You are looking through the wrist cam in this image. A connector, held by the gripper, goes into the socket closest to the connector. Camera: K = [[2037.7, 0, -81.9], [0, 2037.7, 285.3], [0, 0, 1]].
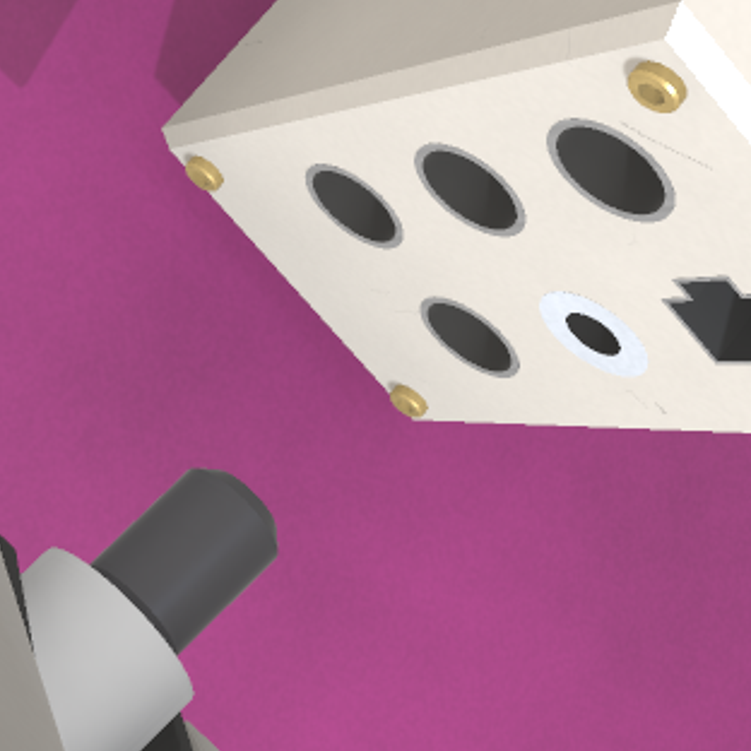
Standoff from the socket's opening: 4.2 cm
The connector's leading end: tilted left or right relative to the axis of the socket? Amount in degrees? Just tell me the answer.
Right, 5.7°
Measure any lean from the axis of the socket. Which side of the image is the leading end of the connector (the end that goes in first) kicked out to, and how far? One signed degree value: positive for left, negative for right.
-5.7°
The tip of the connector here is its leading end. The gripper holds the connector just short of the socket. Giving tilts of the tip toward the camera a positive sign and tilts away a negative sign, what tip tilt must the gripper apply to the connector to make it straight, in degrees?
+1.6°
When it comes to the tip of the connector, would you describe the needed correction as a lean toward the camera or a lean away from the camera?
Toward
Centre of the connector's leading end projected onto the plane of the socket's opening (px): (553, 128)
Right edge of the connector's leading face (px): (275, 532)
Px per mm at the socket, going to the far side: 6.3
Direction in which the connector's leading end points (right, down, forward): [0.72, -0.63, 0.27]
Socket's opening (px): (609, 170)
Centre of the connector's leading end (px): (244, 502)
